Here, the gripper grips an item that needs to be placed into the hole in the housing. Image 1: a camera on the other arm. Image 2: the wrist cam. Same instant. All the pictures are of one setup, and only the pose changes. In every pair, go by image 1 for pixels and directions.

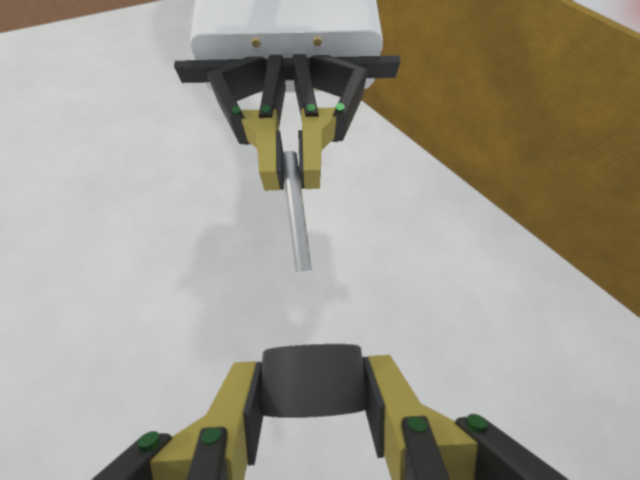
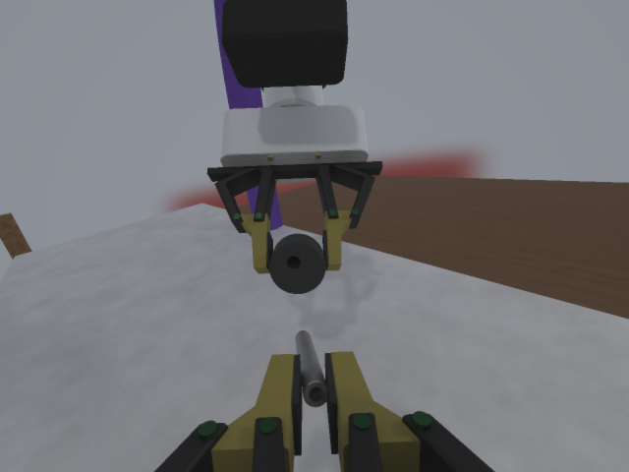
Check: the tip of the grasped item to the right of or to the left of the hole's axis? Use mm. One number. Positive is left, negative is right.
5

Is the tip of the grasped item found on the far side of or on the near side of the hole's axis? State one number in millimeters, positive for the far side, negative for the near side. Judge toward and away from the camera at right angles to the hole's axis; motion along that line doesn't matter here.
29

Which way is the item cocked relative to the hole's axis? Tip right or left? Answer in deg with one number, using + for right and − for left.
5

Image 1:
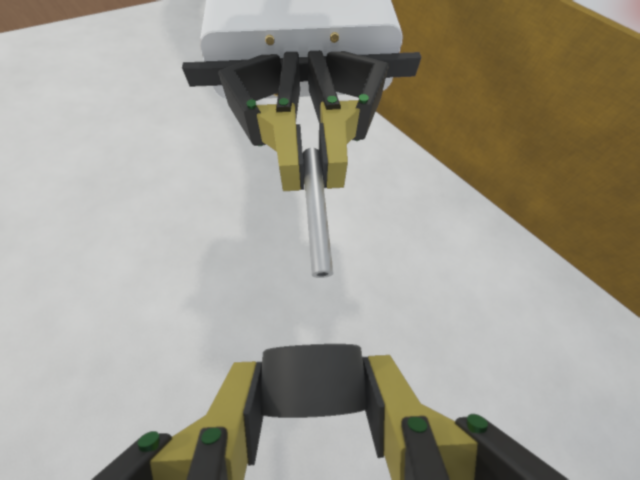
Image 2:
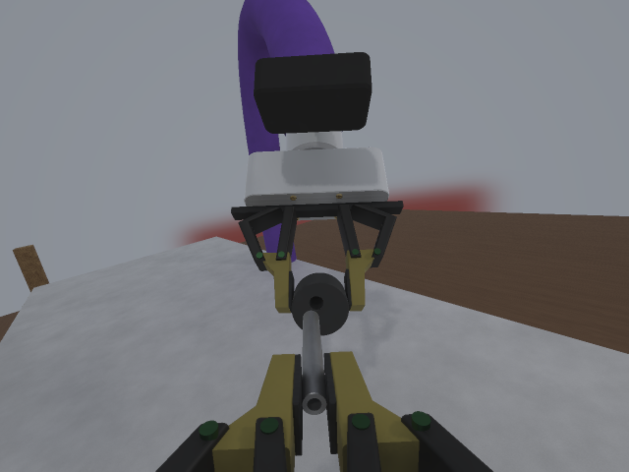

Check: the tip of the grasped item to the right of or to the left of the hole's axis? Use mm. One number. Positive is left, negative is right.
-3

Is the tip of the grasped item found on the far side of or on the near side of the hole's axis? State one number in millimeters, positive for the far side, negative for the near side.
-2

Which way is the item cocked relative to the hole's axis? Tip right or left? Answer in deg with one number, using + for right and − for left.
2

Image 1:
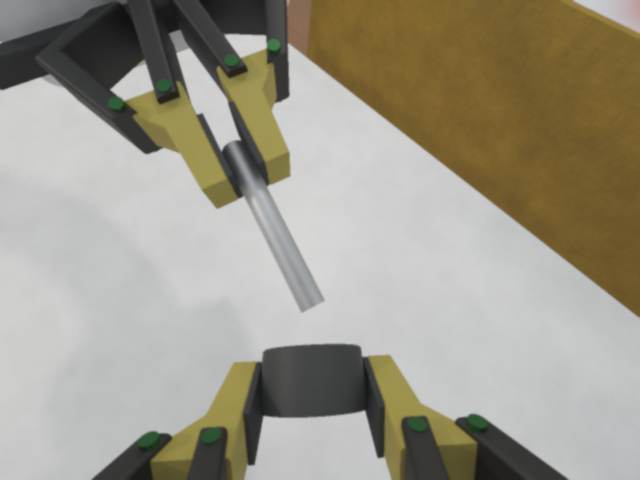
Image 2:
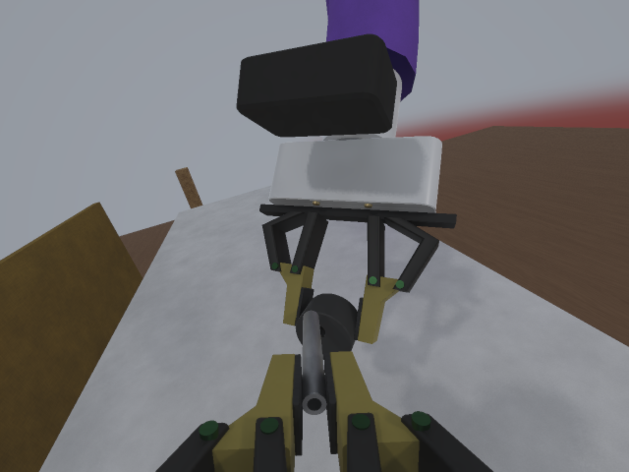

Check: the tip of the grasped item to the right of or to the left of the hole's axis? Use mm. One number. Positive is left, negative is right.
1

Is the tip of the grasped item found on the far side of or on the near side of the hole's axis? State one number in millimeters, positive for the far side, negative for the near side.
-18

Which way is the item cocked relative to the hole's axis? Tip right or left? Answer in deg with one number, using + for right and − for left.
25

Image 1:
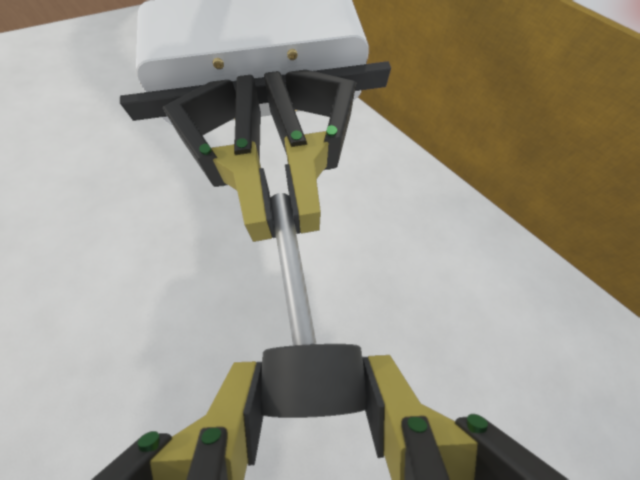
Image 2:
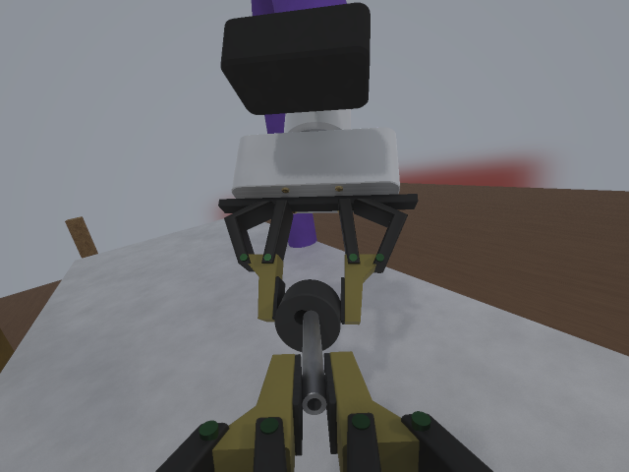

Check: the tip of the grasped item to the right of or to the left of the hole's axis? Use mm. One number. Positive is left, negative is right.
5

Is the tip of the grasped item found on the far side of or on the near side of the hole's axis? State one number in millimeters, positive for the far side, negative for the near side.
0

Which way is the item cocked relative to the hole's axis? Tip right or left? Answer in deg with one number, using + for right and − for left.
8
